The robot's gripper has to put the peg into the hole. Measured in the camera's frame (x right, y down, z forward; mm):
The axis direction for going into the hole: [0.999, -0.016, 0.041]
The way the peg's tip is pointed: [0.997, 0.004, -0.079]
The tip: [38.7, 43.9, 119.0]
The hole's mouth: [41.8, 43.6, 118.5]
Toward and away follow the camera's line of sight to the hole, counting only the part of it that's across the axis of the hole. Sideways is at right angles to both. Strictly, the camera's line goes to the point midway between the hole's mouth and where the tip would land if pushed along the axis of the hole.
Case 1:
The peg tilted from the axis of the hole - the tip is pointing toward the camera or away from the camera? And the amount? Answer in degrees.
Toward, 6°
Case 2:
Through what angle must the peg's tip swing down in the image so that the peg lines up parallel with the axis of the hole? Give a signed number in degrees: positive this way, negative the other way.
-3
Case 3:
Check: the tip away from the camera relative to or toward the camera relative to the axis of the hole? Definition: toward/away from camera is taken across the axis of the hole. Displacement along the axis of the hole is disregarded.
Away
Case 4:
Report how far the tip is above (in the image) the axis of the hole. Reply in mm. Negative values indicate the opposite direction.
0
